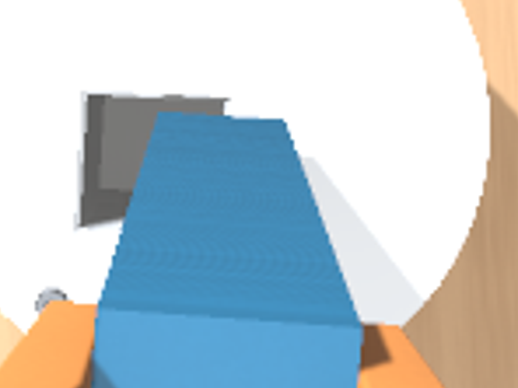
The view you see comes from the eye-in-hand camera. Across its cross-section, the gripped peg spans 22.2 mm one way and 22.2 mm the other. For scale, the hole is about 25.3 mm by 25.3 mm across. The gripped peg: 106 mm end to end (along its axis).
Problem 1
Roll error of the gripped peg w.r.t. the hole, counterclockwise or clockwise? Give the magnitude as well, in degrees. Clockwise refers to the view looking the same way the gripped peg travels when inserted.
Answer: 0°
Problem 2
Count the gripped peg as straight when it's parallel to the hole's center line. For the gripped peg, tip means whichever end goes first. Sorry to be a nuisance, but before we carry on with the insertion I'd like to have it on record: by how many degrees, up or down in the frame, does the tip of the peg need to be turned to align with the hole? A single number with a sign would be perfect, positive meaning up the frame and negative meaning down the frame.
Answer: -2°
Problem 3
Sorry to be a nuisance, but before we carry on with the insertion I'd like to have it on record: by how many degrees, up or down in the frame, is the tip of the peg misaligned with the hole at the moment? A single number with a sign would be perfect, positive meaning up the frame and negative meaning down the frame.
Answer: +2°
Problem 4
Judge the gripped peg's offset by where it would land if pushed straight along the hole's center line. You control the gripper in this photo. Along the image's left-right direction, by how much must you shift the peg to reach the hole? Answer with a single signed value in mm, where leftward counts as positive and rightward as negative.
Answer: +12.0 mm
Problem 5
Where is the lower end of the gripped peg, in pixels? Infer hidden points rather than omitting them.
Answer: (217, 177)
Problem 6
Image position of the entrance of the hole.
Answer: (151, 167)
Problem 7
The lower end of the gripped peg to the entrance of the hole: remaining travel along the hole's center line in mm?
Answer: Unclear from nearly end-on: about 0 to 21 mm. A look from the side would settle it.
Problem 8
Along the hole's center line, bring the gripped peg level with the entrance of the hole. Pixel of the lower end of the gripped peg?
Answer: (217, 170)
